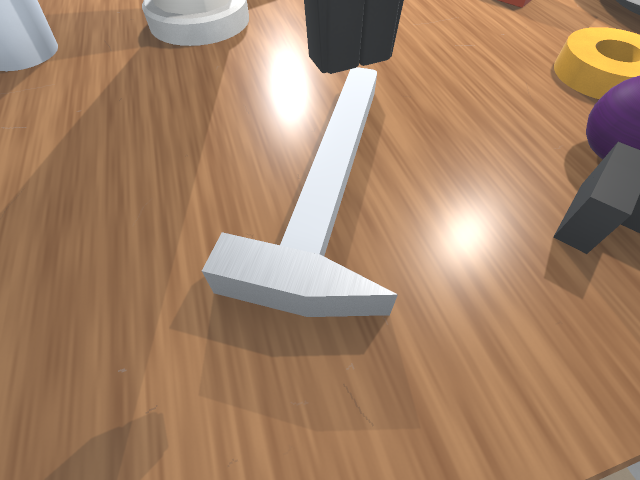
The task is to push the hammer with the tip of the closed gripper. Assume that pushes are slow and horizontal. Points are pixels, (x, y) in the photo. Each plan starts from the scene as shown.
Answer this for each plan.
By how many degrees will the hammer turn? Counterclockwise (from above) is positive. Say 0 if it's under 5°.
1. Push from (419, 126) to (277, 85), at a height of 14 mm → 30
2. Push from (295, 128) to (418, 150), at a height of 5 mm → -32
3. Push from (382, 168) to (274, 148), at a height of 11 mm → 38
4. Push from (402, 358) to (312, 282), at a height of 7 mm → 22
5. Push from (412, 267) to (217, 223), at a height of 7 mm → 70
